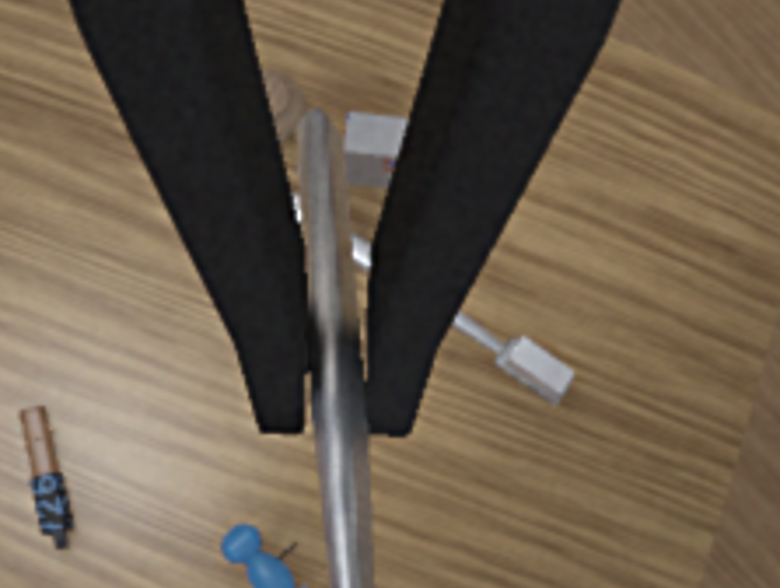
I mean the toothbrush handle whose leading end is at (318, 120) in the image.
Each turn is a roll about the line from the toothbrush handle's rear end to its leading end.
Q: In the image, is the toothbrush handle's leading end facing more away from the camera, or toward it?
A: away
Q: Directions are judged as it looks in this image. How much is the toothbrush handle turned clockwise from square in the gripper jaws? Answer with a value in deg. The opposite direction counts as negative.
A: -30
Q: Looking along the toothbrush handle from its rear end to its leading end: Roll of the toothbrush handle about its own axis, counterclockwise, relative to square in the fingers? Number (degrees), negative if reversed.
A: 30
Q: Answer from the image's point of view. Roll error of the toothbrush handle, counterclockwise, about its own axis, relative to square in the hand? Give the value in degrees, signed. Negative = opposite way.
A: 30
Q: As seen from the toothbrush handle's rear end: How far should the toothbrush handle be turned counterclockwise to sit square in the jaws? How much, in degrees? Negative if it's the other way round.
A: -30
